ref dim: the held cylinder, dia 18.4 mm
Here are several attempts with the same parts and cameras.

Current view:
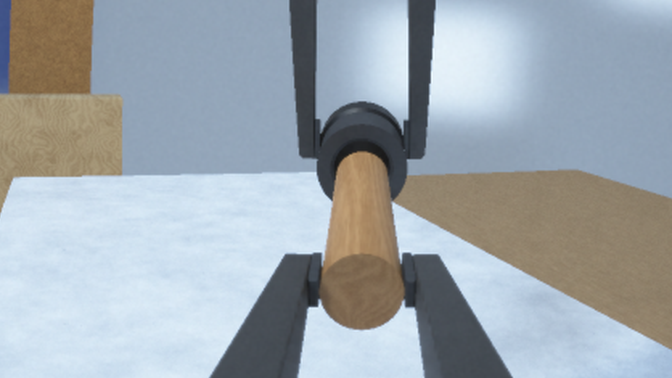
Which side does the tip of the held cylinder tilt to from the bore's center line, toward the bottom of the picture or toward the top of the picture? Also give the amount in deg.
0°
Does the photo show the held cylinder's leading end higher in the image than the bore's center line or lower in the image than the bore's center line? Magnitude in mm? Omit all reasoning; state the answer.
0 mm
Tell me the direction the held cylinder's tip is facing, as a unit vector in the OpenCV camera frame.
[0.02, -0.21, 0.98]

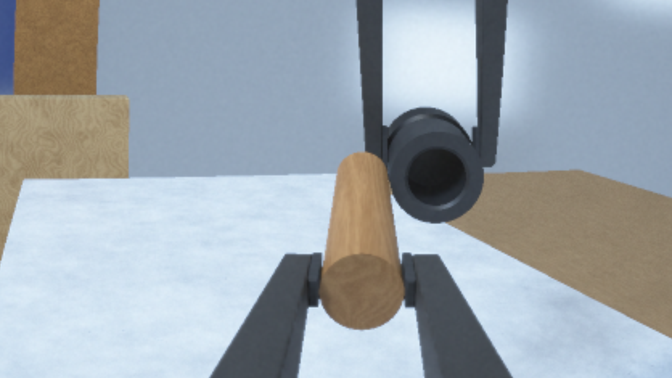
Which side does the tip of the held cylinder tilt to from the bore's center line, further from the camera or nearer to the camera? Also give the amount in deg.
0°
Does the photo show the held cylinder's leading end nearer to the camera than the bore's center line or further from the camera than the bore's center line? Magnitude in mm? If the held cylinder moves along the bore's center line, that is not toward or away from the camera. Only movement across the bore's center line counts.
7 mm nearer
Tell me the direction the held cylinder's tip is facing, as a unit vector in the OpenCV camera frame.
[0.02, -0.21, 0.98]

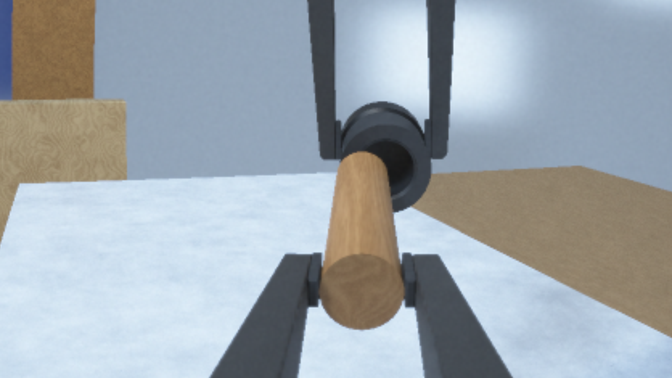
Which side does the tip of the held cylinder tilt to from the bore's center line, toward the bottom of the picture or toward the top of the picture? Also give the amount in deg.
0°
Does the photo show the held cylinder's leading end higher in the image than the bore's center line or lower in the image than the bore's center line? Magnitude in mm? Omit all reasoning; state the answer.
0 mm
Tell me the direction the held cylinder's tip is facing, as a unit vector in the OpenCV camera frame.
[0.02, -0.21, 0.98]

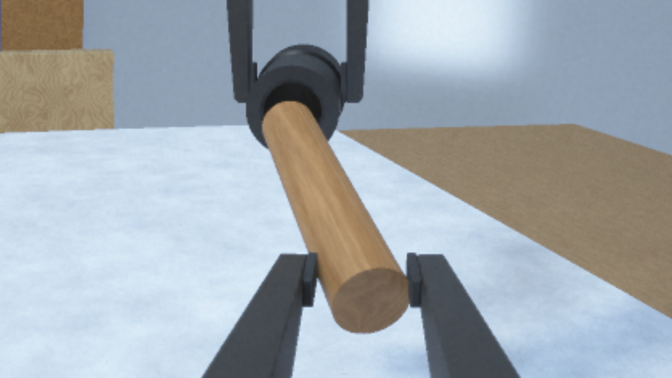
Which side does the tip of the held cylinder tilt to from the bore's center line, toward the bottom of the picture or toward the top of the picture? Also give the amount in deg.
9° up
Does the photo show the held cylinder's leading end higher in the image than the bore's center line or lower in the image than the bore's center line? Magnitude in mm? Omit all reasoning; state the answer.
2 mm lower
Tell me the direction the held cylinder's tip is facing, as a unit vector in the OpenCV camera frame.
[-0.26, -0.41, 0.87]
